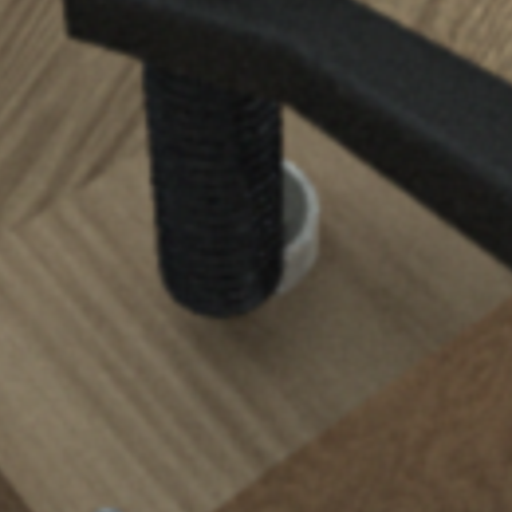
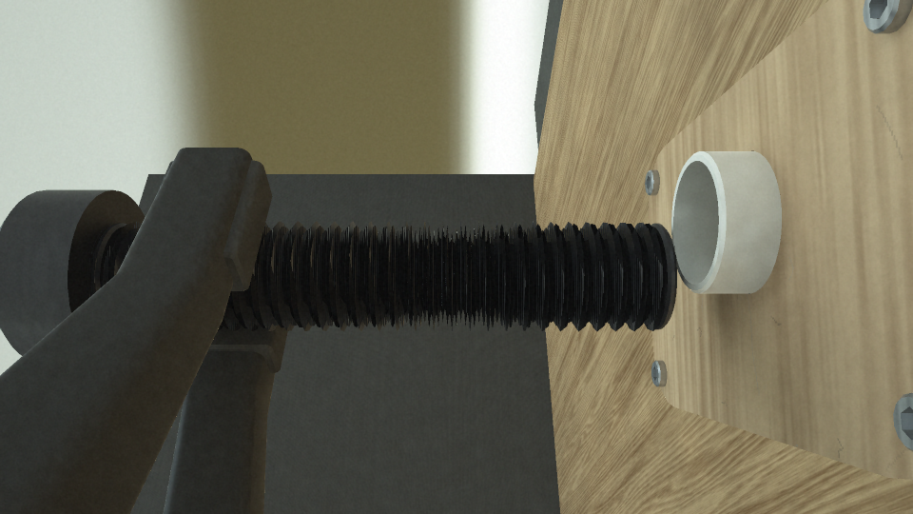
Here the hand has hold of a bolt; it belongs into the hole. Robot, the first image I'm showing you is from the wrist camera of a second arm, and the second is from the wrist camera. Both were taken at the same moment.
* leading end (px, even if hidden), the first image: (221, 266)
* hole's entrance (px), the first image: (243, 207)
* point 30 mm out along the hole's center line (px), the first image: (238, 56)
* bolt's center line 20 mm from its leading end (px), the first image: (216, 168)
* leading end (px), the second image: (660, 276)
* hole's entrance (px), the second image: (693, 222)
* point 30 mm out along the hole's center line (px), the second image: (468, 222)
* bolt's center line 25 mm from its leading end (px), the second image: (487, 276)
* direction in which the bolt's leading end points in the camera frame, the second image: [1.00, 0.00, 0.00]
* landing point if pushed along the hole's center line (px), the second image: (674, 276)
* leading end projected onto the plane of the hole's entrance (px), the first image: (221, 276)
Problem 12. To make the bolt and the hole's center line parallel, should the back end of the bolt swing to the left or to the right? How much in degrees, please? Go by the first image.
0.0 degrees
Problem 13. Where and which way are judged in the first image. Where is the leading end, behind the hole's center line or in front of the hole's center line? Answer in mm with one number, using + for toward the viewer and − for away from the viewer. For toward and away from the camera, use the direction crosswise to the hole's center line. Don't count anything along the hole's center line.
10
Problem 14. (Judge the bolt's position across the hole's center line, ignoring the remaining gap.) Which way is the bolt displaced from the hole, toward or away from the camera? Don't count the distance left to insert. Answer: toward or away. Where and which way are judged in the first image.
toward
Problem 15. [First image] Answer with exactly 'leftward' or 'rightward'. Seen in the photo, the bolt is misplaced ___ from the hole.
leftward
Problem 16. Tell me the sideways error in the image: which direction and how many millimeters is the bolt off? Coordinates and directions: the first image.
Left, 3 mm
